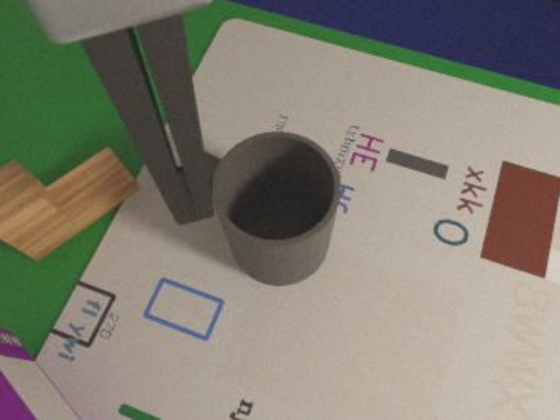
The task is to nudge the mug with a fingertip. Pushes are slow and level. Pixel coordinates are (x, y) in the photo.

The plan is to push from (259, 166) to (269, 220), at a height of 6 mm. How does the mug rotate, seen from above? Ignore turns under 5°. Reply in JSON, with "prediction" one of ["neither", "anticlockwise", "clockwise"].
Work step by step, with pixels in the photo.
In the photo, it goes mostly down.
The center of mass is at (270, 214). Projected to the push's height, it's at (272, 231).
The push's line passes through the center of mass.
Pushing down, through the center of mass, slides it with almost no turn.
Answer: {"prediction": "neither"}
